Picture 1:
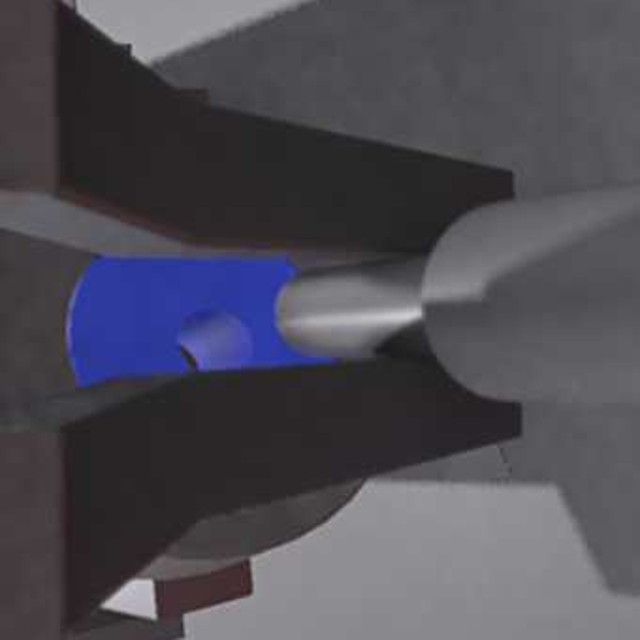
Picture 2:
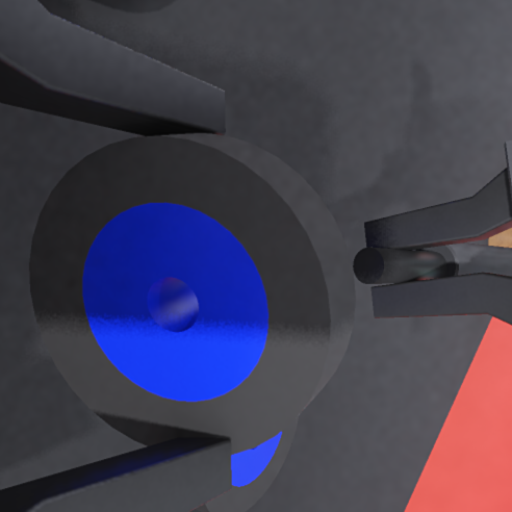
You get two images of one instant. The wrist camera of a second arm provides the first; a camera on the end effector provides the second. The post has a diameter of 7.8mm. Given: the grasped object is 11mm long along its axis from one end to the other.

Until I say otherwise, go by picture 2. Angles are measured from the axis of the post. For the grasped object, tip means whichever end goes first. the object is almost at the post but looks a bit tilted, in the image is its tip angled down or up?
its tip is angled up.
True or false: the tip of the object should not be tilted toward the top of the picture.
True
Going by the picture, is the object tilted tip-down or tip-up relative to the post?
tip-up
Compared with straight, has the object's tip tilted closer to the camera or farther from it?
Farther from the camera.
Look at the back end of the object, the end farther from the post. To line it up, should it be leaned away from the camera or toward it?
Away
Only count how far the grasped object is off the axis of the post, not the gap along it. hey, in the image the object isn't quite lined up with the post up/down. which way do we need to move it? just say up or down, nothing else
up
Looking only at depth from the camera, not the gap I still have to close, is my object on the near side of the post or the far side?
It's on the far side.
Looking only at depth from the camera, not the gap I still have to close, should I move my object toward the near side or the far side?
Toward the near side.
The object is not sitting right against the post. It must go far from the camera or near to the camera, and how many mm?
Near to the camera, by 4.2 mm.
